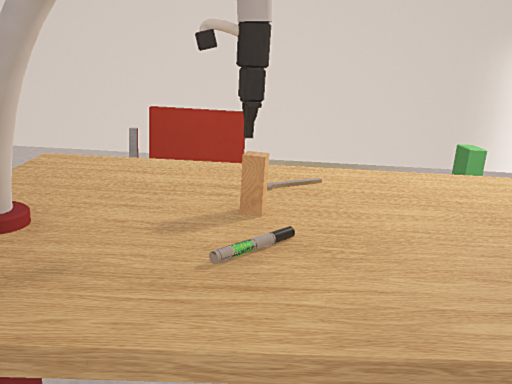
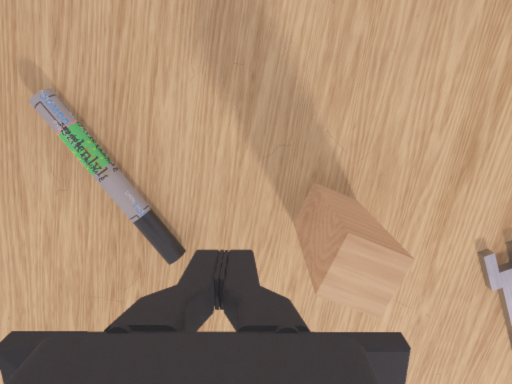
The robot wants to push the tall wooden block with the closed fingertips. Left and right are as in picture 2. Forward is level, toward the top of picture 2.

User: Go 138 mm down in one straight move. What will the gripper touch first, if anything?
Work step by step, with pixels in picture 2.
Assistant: Path of the gripper's tip: (224, 263) to (239, 175)
Height above the table: 129 mm to -9 mm
After 130 mm, a finger hits the table at (241, 184).
Answer: The table
